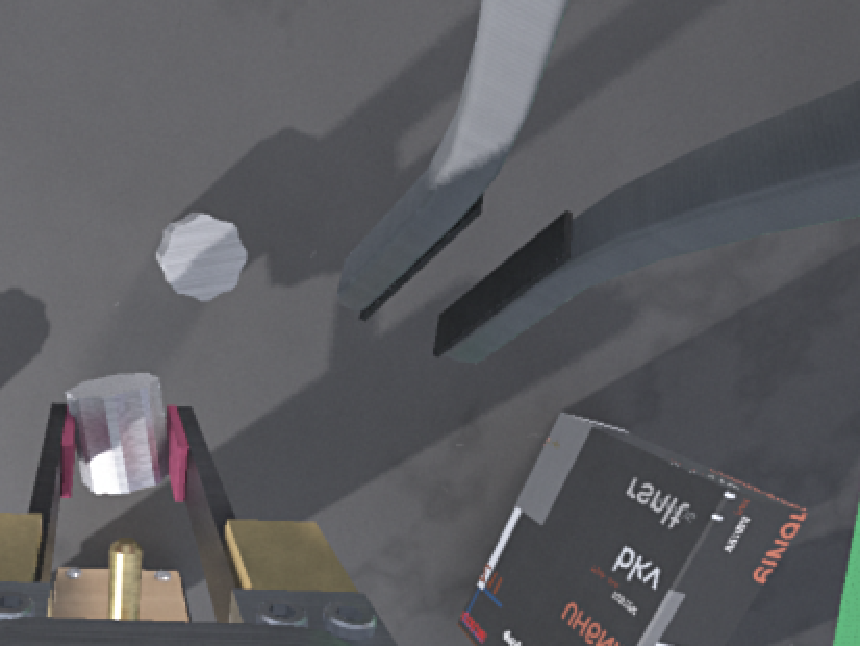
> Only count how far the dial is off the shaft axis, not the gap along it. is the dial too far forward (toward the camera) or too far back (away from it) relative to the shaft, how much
too far back, 7.2 mm
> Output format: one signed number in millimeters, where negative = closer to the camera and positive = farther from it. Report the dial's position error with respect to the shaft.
7.2
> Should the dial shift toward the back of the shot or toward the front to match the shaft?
Toward the front
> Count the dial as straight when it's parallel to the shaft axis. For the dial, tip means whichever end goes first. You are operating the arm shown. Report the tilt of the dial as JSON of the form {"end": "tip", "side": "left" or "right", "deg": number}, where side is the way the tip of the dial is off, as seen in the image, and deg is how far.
{"end": "tip", "side": "right", "deg": 11}
